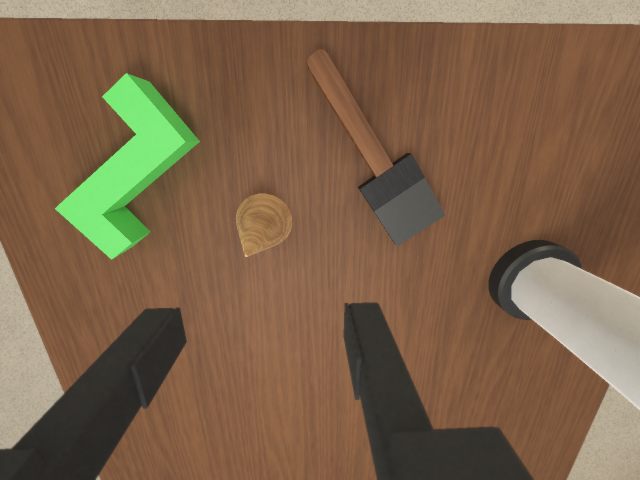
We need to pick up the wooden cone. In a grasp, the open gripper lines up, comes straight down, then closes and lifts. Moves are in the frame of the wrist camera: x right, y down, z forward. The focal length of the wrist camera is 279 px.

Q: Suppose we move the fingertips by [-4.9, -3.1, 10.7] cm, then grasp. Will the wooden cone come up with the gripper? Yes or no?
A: Yes

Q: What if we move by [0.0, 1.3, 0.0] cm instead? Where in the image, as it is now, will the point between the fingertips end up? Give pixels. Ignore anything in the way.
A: [264, 353]

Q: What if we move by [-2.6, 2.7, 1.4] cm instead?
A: [215, 369]

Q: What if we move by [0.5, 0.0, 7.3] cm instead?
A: [293, 291]

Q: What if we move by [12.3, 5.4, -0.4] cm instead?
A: [559, 456]

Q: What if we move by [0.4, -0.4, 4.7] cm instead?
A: [286, 291]

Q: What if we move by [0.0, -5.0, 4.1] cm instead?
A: [278, 215]

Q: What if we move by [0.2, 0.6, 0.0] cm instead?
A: [269, 336]

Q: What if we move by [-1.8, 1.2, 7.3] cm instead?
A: [260, 309]
